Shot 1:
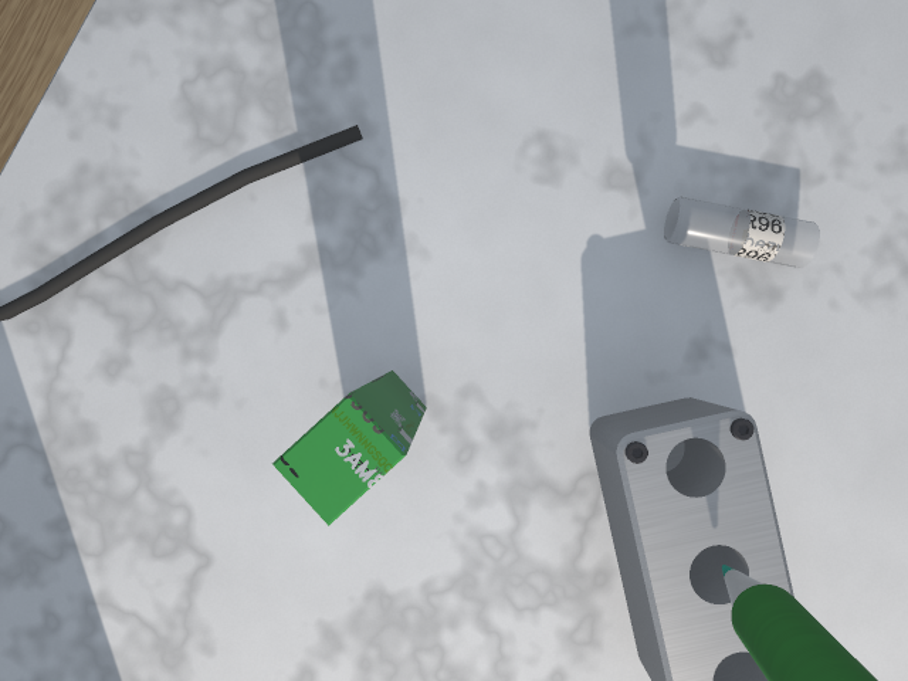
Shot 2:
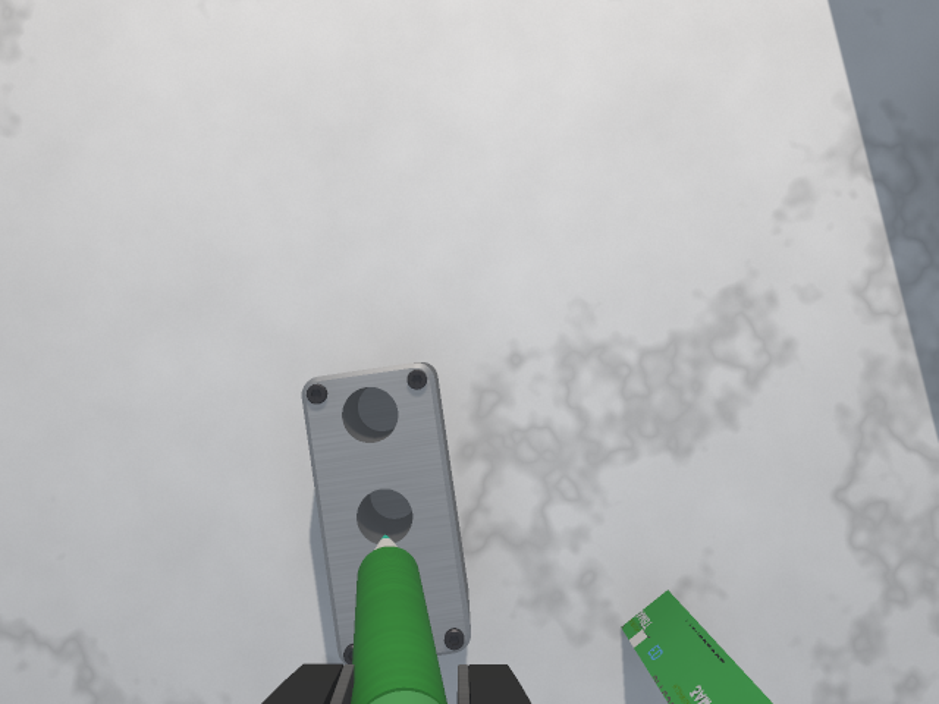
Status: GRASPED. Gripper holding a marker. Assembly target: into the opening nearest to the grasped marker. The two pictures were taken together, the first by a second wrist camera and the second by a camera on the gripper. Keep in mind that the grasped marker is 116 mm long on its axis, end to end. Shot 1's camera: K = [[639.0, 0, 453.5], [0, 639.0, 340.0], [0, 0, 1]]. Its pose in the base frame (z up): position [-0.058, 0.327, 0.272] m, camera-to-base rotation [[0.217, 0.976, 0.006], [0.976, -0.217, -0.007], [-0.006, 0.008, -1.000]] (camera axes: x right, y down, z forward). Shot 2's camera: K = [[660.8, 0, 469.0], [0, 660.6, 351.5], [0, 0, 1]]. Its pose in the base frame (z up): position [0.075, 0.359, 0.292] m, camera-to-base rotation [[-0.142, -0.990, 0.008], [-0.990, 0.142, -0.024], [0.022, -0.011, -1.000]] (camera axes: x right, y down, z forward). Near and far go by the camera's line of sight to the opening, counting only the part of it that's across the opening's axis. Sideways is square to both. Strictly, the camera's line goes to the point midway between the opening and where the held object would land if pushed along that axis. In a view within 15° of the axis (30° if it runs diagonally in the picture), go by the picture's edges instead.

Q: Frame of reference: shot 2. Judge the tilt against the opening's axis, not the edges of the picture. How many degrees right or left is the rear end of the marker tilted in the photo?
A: 7° right.
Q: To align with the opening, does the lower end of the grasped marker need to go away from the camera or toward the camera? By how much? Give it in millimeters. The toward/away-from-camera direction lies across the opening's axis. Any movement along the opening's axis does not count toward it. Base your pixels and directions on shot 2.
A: Toward, 4.0 mm
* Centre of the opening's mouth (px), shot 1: (719, 574)
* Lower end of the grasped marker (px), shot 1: (724, 567)
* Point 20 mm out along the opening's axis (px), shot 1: (750, 602)
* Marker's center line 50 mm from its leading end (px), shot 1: (792, 648)
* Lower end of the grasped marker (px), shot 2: (385, 537)
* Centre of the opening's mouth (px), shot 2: (384, 517)
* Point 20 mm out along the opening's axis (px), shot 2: (377, 533)
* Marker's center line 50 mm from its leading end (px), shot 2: (390, 600)
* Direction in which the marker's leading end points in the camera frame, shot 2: [-0.15, -0.02, 0.99]
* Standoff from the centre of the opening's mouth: 6.6 mm
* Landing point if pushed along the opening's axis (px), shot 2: (387, 531)
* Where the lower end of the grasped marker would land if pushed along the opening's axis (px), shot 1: (715, 559)
